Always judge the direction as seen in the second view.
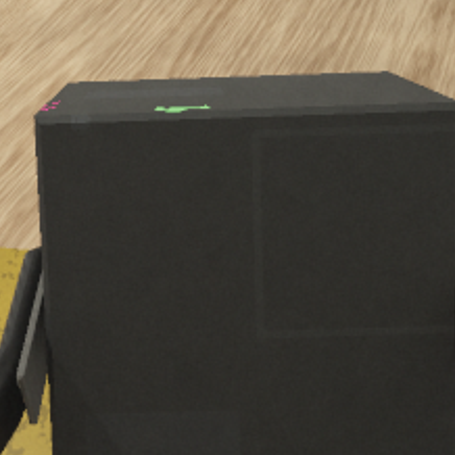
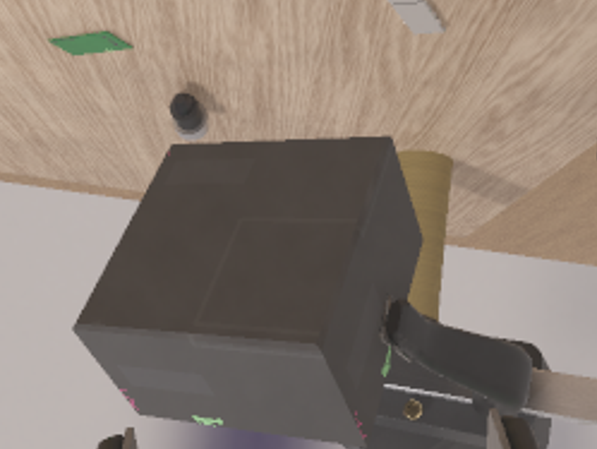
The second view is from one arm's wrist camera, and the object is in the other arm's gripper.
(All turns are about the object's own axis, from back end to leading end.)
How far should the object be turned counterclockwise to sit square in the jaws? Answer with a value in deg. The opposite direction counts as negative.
-2
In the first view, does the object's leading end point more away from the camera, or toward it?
away
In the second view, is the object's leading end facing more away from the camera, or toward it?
toward
